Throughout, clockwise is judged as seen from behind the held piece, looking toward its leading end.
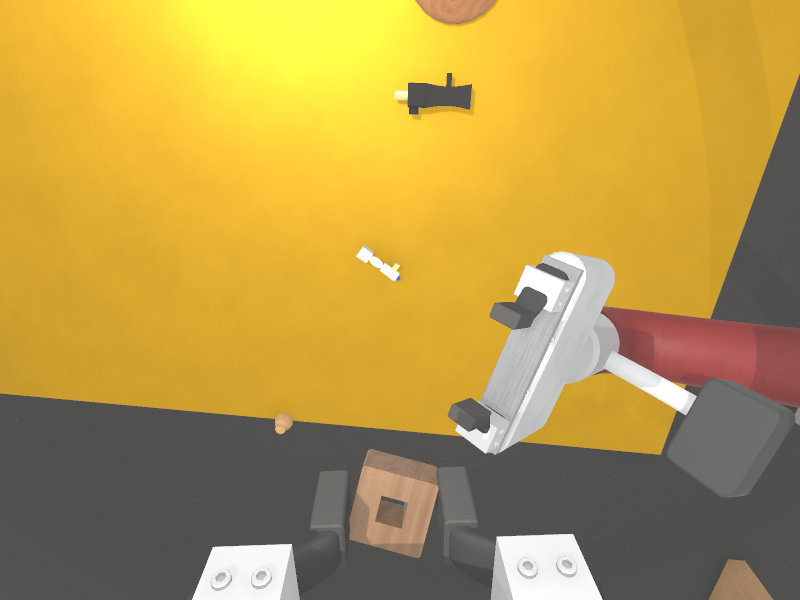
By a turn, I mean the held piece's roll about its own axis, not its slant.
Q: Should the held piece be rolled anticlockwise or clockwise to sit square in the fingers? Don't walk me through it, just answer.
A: Anticlockwise
